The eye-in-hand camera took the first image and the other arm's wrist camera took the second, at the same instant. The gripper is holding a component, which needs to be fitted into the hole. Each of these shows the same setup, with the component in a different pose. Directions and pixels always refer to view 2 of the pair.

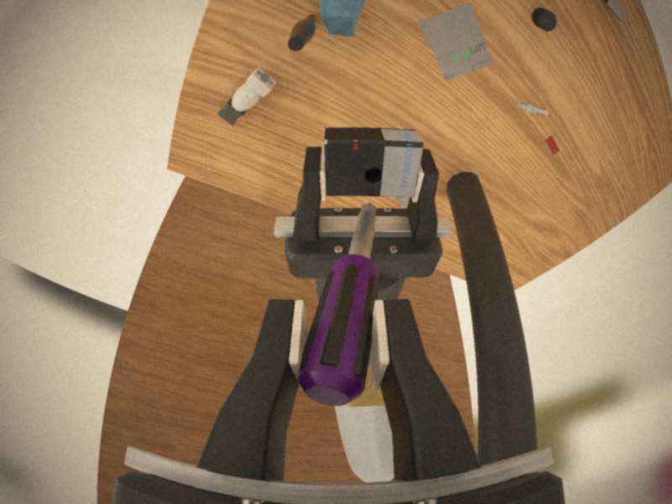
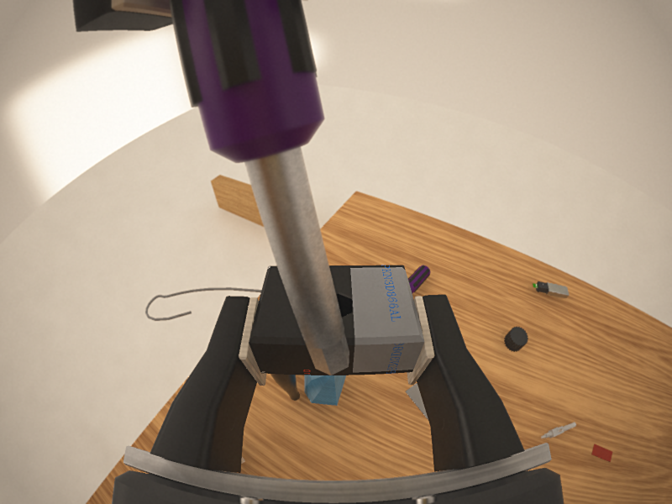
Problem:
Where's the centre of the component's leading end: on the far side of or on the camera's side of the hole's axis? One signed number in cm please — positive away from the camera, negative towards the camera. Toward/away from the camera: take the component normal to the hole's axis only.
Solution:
-1.95
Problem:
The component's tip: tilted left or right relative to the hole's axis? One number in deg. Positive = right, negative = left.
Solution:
11
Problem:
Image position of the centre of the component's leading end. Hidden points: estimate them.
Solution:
(333, 361)
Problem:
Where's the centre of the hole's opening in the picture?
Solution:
(338, 304)
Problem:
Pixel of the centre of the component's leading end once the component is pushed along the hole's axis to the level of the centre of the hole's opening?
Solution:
(333, 363)
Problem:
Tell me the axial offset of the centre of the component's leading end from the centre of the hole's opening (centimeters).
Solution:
0.10

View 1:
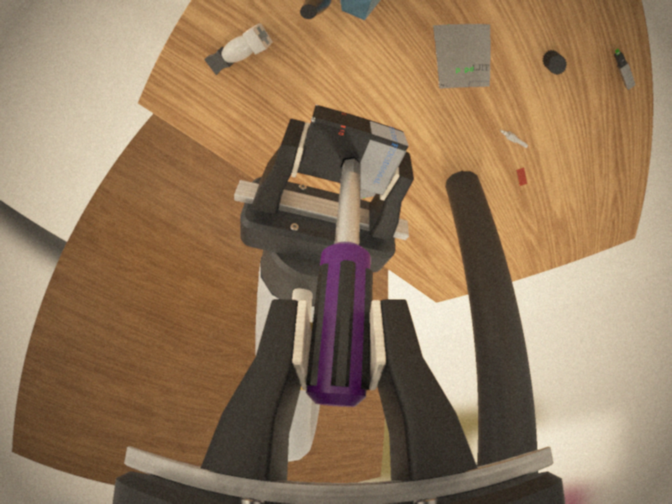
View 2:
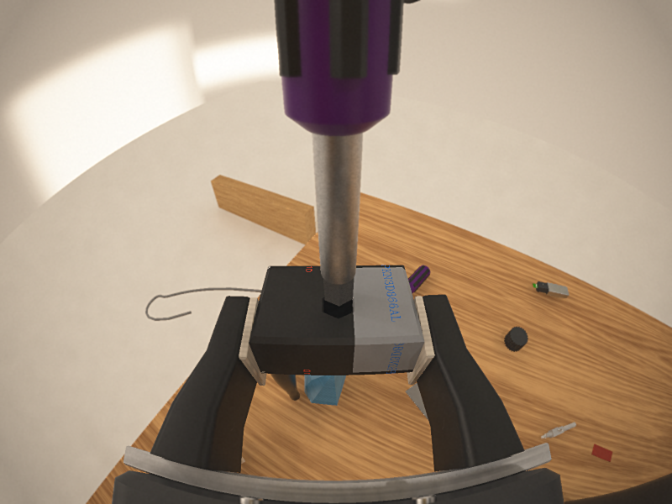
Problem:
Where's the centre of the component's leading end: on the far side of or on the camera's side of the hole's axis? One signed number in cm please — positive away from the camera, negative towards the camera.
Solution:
0.18
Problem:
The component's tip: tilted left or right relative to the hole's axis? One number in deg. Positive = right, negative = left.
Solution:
0
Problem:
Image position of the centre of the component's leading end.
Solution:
(338, 294)
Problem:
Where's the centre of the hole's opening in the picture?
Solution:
(338, 304)
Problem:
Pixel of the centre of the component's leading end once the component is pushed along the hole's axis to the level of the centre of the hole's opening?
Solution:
(338, 300)
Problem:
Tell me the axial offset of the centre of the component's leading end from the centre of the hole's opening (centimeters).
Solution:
0.25

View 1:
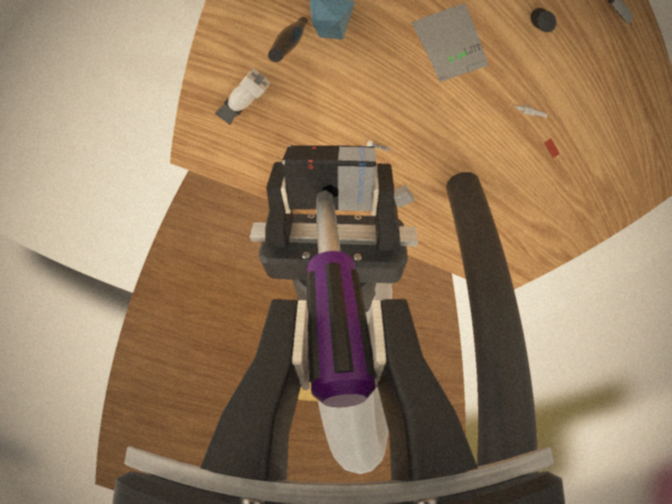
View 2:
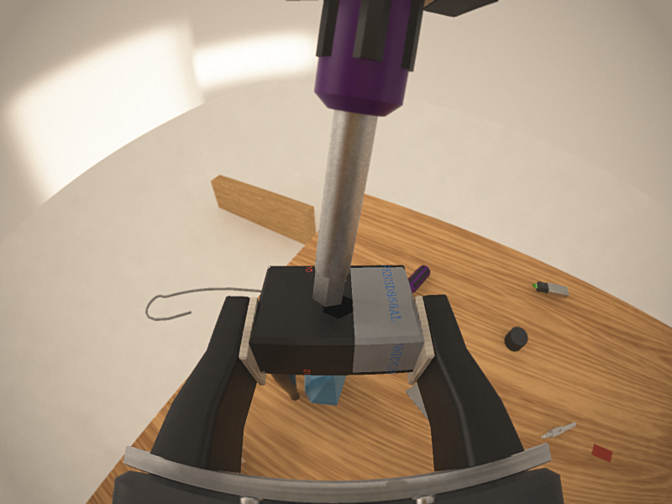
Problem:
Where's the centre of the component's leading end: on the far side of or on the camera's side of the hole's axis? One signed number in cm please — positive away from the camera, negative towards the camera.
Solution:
-0.05
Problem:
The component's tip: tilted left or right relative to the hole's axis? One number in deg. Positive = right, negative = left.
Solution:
-8
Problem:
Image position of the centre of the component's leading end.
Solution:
(327, 297)
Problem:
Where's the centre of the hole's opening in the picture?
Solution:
(338, 304)
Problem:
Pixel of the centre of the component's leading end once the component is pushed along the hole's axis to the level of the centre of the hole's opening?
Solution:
(328, 306)
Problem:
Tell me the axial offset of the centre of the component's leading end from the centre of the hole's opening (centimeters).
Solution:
0.35

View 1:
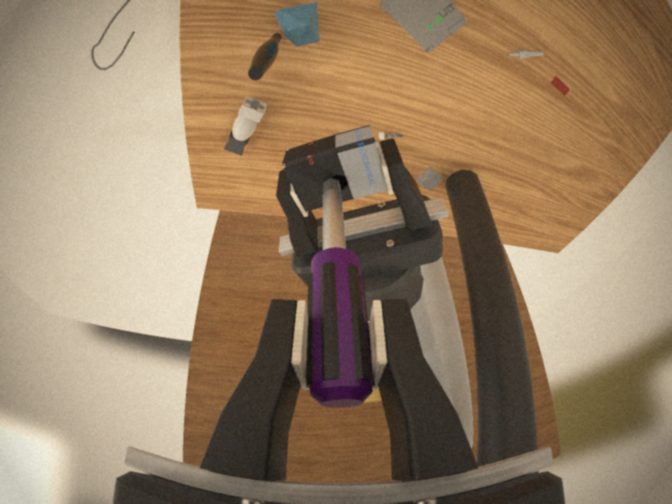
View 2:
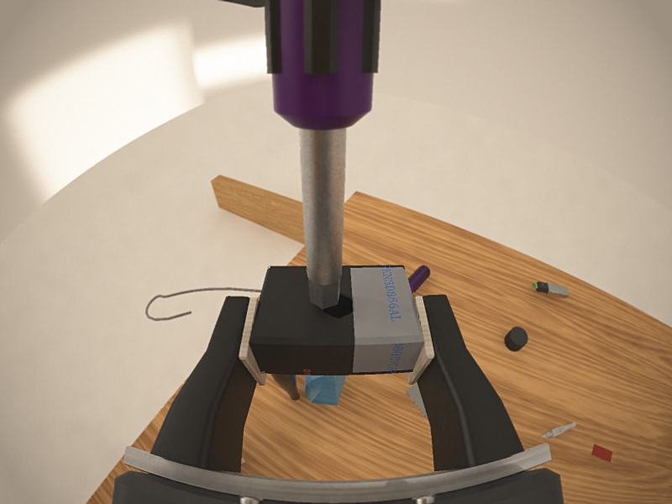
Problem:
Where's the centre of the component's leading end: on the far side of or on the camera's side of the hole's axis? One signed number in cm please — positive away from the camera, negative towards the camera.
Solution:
0.11
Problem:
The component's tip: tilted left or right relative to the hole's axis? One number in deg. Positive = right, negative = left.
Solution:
-1
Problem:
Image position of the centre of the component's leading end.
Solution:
(325, 298)
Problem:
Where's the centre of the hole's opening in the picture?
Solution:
(338, 304)
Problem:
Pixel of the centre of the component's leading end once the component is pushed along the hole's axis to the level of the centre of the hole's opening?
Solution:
(325, 302)
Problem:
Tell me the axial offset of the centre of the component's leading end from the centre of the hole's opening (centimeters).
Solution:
0.17

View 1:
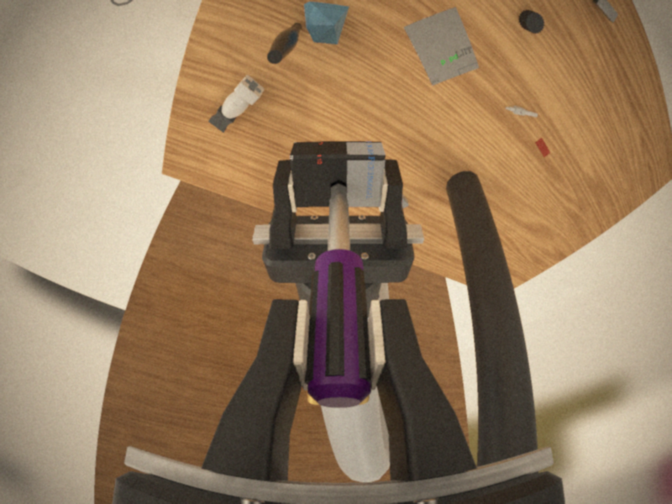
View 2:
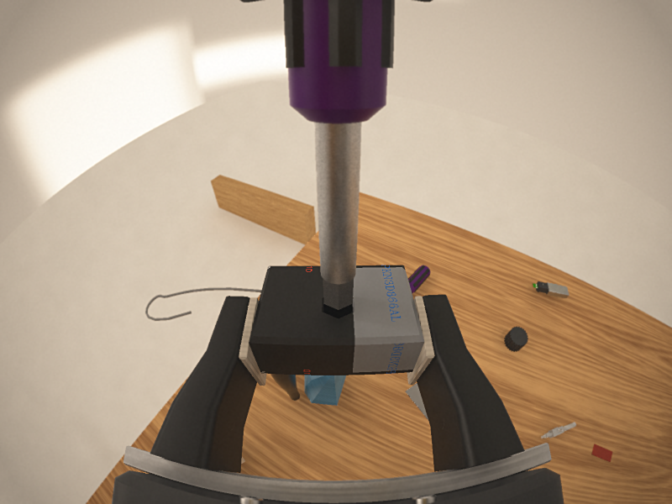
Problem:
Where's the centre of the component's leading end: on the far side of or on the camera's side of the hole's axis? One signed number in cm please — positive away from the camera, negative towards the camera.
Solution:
0.00
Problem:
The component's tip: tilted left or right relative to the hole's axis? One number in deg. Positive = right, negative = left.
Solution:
0
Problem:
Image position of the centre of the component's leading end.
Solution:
(338, 299)
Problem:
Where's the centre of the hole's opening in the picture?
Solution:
(338, 304)
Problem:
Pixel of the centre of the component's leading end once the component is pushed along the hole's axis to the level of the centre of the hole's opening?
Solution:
(338, 304)
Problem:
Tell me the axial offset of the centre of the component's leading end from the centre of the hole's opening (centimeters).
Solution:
0.23

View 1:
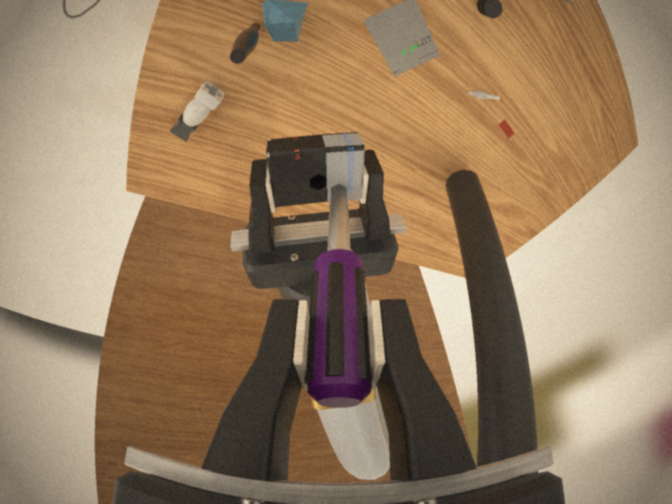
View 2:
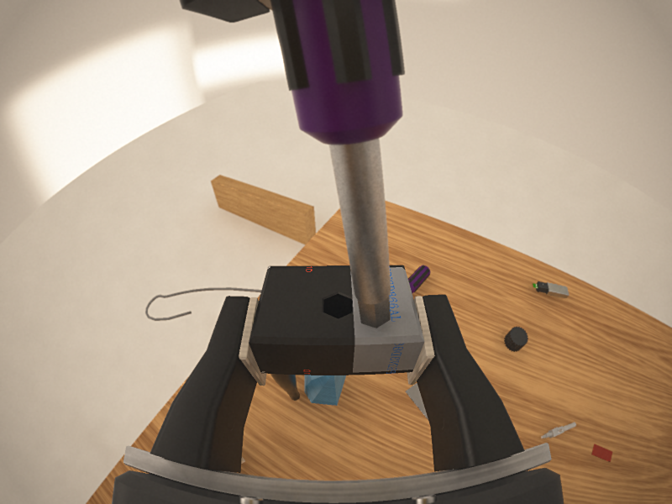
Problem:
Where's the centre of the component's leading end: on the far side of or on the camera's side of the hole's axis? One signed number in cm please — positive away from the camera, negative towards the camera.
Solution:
-0.41
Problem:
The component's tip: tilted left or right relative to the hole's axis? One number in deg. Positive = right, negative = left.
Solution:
9
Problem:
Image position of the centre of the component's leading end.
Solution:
(375, 316)
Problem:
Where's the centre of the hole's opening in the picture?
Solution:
(338, 304)
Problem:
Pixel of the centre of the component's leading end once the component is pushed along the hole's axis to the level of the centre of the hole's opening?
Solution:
(374, 318)
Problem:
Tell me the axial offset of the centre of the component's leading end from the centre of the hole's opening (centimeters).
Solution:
0.07
